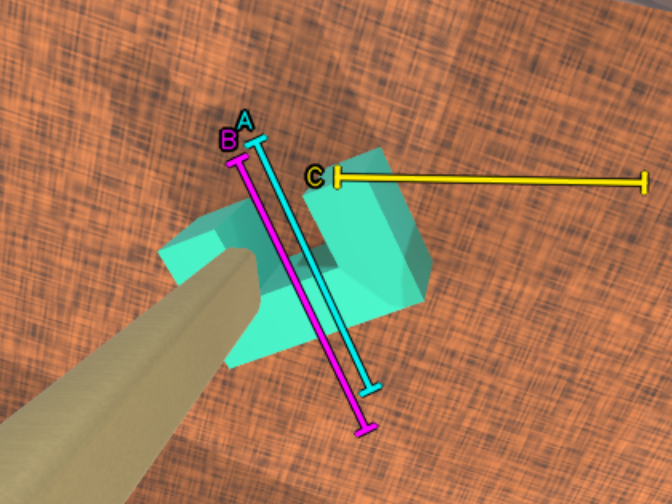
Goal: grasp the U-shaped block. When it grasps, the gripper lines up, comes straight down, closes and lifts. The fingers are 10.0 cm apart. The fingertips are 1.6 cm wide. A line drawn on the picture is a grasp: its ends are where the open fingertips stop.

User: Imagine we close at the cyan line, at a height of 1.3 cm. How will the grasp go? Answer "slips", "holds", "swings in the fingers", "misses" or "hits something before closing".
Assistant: holds
